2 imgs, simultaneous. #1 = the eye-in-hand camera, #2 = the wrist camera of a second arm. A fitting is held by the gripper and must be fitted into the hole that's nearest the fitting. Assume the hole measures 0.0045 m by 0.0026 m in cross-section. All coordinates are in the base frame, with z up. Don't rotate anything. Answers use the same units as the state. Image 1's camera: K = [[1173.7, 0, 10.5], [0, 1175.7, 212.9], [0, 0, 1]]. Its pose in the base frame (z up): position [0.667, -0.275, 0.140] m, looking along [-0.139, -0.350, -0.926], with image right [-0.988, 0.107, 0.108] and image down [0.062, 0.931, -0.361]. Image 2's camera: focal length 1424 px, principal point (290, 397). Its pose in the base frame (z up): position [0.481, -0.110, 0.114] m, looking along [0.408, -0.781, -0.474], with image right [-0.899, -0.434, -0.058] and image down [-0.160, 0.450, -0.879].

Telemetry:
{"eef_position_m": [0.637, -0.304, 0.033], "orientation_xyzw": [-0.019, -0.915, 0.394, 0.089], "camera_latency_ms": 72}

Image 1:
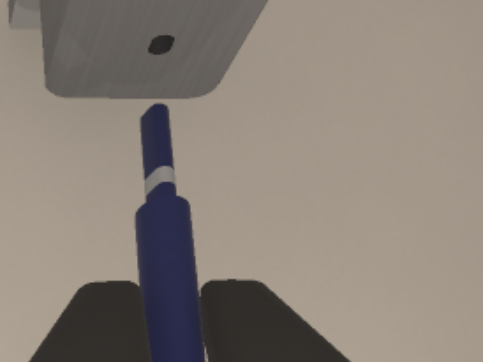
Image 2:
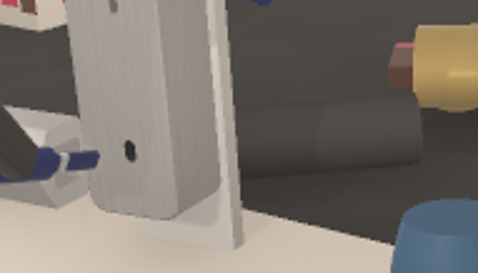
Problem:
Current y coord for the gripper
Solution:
-0.304
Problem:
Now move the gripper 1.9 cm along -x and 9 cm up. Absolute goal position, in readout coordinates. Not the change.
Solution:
[0.618, -0.304, 0.123]
